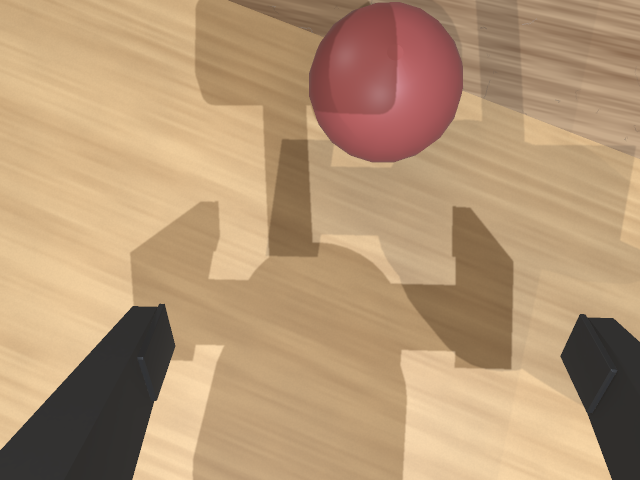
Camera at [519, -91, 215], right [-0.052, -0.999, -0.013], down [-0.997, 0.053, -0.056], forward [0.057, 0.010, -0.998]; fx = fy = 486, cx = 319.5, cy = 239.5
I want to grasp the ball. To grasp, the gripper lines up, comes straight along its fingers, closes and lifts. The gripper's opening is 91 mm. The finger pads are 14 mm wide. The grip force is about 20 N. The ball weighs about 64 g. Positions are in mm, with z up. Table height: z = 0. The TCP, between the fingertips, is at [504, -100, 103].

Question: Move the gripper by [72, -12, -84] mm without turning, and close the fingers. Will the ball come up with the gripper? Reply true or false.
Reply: true
